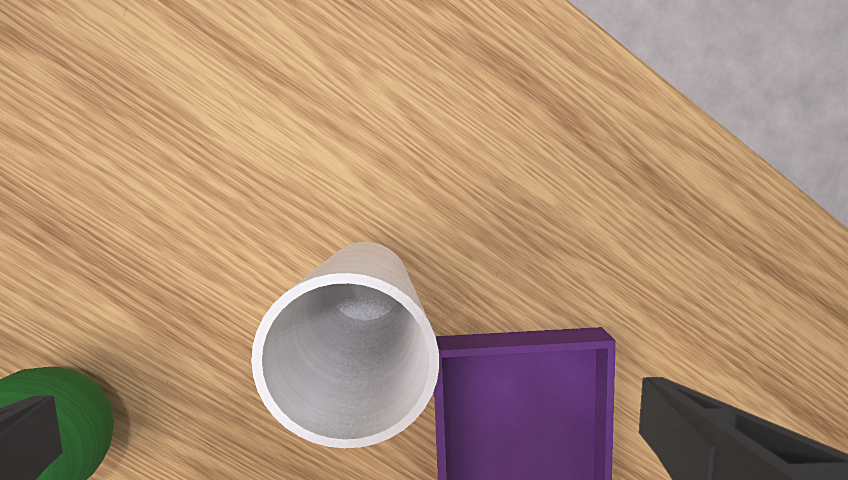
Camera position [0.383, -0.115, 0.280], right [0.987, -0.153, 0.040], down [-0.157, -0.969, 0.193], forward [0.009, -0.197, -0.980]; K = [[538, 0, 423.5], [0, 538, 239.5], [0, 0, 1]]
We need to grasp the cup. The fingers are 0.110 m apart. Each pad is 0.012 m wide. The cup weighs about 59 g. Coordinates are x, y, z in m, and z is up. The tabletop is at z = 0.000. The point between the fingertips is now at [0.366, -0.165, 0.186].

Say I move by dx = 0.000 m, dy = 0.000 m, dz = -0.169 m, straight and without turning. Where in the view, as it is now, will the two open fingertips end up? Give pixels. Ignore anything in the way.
[272, 243] and [494, 238]

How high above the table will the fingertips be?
0.017 m

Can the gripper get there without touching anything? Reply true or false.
false

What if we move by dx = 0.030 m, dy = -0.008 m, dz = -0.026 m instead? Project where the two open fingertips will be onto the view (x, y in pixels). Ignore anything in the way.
[265, 377] and [717, 363]

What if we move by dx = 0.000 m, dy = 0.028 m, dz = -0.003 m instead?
[24, 274] and [622, 261]

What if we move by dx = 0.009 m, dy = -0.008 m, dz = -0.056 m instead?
[217, 341] and [590, 330]
